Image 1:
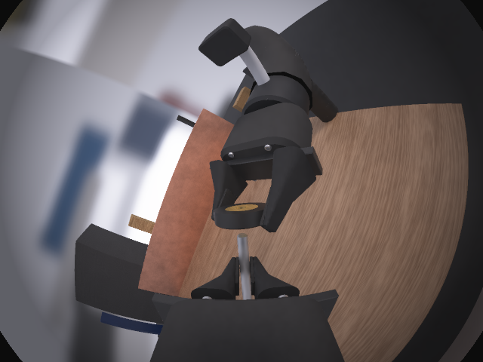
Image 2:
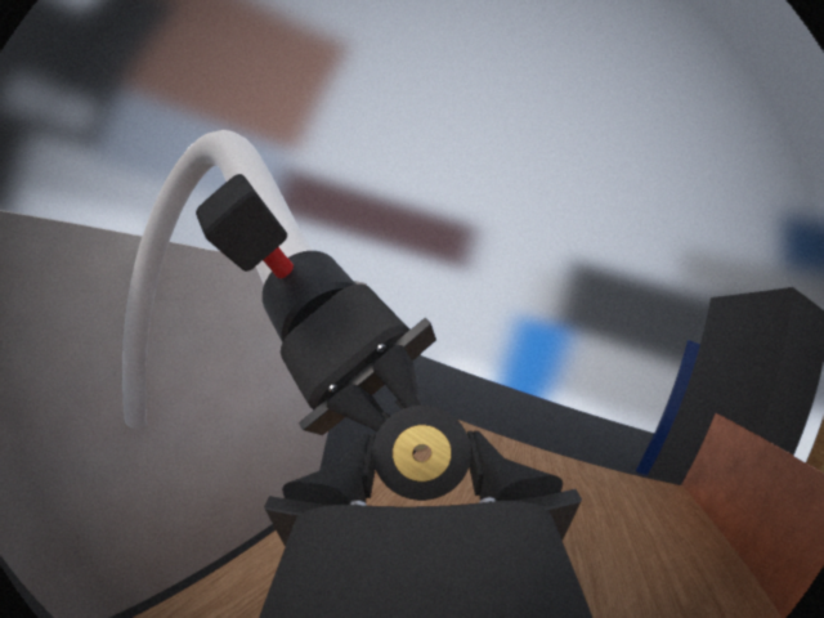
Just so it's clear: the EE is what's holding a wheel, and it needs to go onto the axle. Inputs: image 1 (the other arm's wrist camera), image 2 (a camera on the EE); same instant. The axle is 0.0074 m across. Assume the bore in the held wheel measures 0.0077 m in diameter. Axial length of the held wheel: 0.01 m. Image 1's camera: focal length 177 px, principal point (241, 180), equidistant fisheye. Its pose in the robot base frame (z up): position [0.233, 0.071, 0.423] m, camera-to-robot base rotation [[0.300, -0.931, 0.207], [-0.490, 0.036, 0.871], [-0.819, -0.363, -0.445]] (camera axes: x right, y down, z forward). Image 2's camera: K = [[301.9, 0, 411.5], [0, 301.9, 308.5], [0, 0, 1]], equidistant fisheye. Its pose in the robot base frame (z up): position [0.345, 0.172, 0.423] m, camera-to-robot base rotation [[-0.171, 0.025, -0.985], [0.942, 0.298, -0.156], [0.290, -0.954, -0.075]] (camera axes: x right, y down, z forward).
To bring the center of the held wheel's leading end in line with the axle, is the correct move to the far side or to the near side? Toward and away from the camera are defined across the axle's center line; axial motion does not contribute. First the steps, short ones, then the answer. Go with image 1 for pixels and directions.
Leading end at (243, 221), axle at (242, 234)
Gap along the axis ≈ 8.4 mm
Pushed straight on, it lands at (243, 232)
Its miss has a component of 1.2 px to the far side
Scale that way ≈ 0.42 px/mm
Offset = 1.2 / 0.42 = 2.9 mm
Answer: near side

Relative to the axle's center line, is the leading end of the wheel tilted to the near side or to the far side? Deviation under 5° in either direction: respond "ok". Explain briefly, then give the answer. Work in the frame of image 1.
If it were straight, the wheel would be seen about 77° from end-on
It's seen about 75° from end-on
Its back end leans 77 - 75 = 2° to the near side, so its leading end points to the far side
Answer: ok
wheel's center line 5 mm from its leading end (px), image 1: (242, 214)
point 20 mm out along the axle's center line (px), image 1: (239, 205)
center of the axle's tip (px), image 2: (420, 444)
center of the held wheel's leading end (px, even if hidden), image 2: (422, 452)
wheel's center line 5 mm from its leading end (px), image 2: (422, 452)
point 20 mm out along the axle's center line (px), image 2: (419, 447)
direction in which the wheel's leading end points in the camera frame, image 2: [0.04, 0.42, 0.91]
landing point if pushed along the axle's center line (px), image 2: (422, 450)

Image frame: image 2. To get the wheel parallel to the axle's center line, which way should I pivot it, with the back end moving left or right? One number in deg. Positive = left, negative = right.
0
